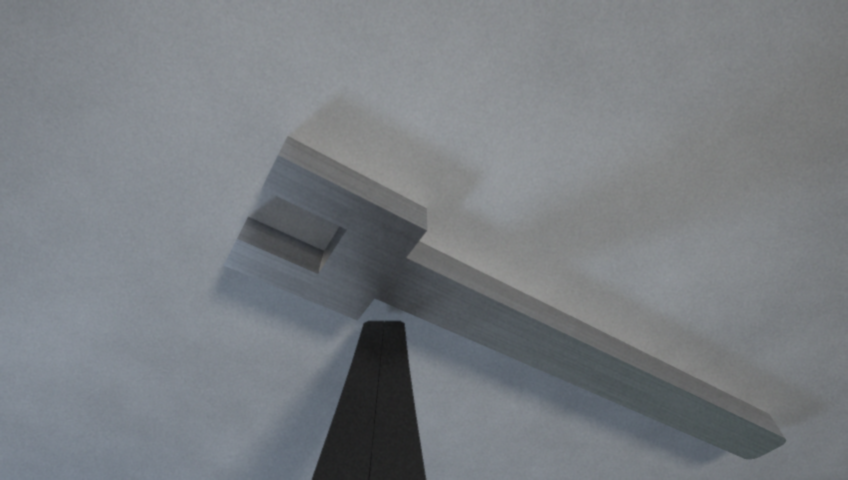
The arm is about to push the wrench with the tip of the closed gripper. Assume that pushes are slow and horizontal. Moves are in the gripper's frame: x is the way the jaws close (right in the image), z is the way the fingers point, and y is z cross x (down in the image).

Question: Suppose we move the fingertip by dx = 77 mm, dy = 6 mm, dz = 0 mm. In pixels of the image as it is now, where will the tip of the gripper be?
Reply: [632, 338]

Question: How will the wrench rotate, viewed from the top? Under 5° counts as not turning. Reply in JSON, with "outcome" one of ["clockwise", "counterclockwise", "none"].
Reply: {"outcome": "none"}
